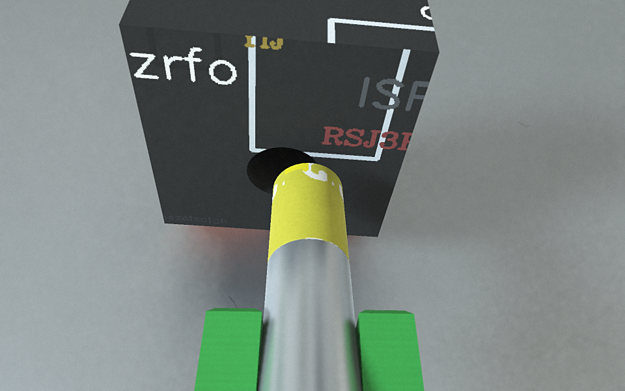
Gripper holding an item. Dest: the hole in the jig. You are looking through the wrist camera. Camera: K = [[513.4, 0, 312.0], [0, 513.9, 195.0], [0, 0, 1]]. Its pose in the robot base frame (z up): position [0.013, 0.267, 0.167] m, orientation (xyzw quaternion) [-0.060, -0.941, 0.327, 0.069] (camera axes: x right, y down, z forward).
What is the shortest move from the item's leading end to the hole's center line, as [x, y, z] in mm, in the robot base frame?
[6.6, -1.2, -4.8]
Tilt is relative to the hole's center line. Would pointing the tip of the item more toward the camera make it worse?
No
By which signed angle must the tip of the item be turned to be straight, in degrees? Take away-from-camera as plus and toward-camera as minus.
-12°
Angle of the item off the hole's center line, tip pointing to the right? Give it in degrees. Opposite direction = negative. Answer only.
-1
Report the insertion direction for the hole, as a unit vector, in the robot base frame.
[-0.17, -0.98, 0.00]
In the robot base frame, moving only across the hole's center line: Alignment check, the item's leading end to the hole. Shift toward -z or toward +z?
-z
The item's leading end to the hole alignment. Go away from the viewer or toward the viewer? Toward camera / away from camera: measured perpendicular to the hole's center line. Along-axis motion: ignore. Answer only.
Away
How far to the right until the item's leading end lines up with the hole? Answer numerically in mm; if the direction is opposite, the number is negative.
-6.8
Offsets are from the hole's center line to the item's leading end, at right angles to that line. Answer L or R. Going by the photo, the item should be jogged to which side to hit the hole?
L
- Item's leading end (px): (307, 190)
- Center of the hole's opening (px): (283, 173)
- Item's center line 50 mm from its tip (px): (309, 354)
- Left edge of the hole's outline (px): (246, 171)
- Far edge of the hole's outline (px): (283, 195)
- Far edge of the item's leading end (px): (306, 216)
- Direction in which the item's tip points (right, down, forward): [-0.01, -0.63, 0.78]
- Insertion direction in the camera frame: [0.02, -0.78, 0.63]
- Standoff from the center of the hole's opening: 9.7 mm
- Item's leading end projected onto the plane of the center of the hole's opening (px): (308, 163)
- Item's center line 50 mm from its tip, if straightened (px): (302, 380)
